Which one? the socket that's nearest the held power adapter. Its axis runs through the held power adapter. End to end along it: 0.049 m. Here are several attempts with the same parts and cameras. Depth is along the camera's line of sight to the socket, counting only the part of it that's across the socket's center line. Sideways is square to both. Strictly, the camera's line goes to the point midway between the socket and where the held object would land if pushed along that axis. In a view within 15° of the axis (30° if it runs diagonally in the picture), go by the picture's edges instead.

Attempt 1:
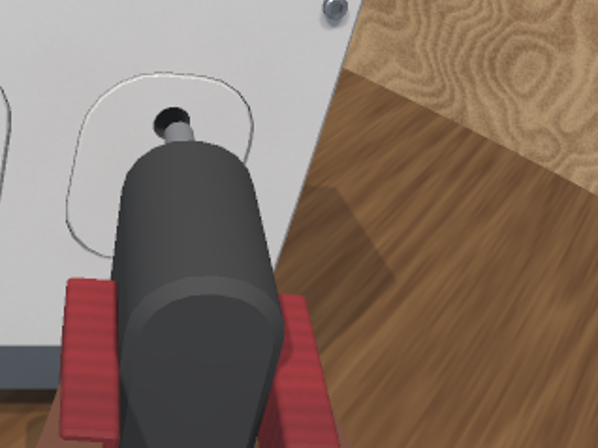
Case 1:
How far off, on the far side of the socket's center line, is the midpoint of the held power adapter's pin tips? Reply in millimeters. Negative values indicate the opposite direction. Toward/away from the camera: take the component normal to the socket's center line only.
-5.7
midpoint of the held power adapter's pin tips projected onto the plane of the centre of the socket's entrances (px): (151, 145)

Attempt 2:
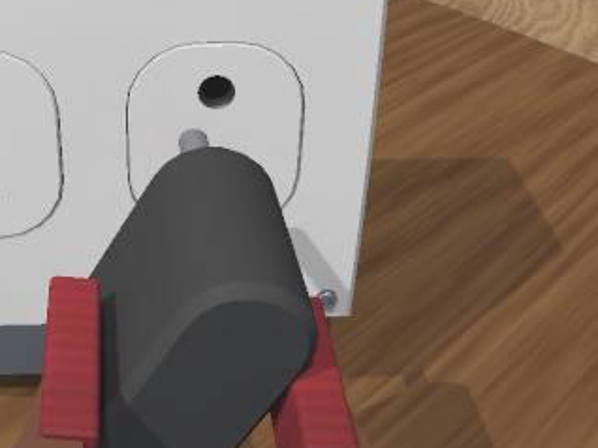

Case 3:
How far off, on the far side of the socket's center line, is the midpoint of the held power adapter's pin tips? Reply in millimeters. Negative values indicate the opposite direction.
-2.9
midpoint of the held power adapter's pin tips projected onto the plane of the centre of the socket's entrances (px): (156, 135)

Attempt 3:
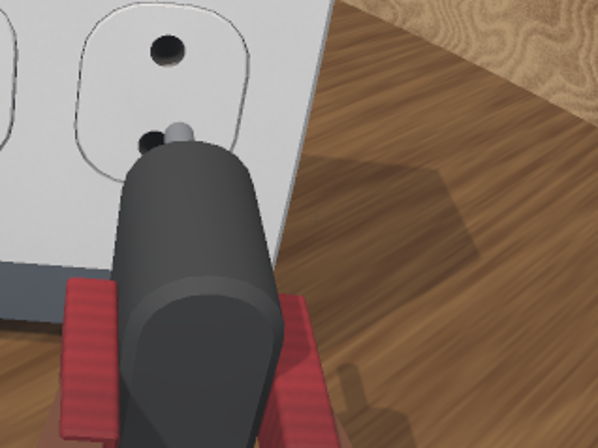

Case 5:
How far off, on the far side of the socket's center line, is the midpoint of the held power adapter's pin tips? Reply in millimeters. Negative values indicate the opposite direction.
0.0
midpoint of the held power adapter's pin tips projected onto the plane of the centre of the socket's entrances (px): (161, 99)

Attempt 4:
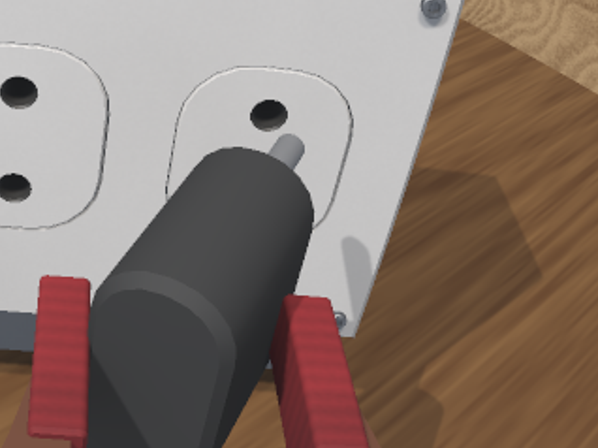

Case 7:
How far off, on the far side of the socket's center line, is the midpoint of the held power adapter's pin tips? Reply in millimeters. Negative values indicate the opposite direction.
-5.5
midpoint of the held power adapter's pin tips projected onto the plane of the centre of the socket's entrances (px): (265, 134)
